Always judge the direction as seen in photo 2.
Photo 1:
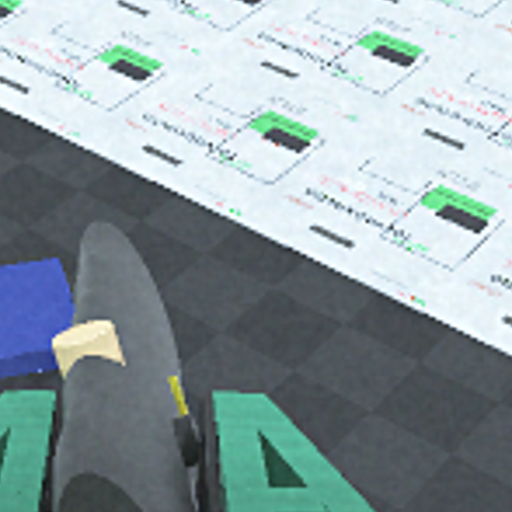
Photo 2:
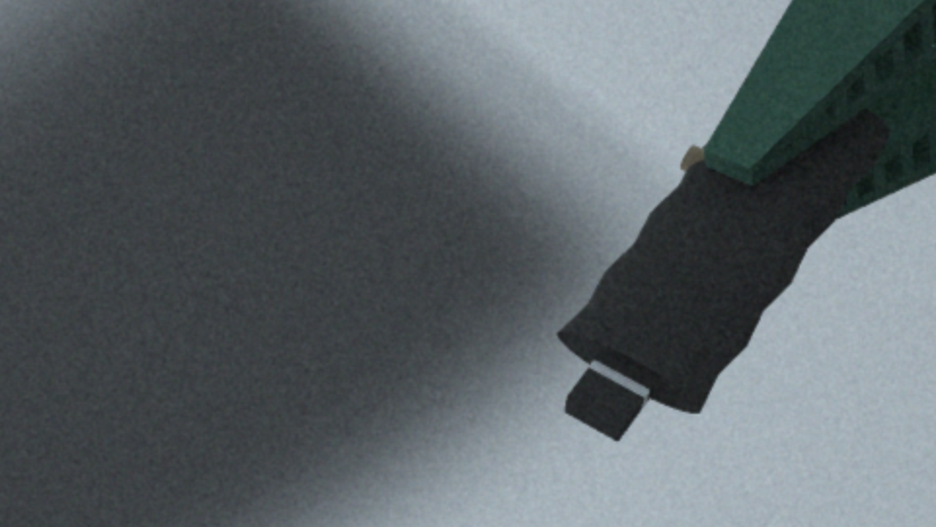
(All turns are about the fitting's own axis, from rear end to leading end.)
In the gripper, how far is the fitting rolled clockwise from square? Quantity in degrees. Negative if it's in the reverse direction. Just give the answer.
17.7
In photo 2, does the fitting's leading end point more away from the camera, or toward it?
Toward
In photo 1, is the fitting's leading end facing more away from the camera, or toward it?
Away
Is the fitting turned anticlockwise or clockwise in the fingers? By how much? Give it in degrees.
17.7 deg clockwise
